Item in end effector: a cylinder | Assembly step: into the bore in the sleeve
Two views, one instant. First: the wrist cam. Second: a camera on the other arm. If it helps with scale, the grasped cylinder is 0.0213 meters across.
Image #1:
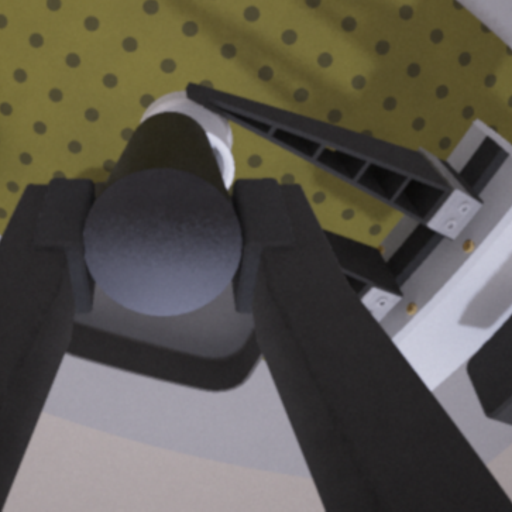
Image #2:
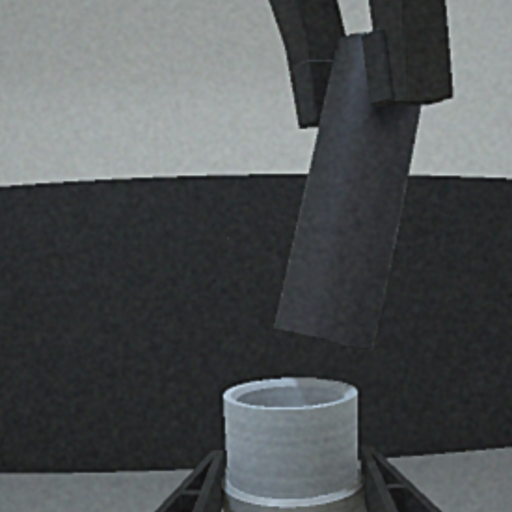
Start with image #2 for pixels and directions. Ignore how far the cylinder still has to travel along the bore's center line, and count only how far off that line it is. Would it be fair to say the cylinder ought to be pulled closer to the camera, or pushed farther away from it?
pulled
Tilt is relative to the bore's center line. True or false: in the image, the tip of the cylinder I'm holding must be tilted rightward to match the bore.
True
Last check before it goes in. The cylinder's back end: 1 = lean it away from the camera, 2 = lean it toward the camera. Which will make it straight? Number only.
2
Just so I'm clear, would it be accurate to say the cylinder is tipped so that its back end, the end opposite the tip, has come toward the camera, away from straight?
No
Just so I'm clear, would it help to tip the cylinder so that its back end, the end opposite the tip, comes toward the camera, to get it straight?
Yes
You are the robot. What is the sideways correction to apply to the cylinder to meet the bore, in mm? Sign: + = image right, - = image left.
-7.0 mm
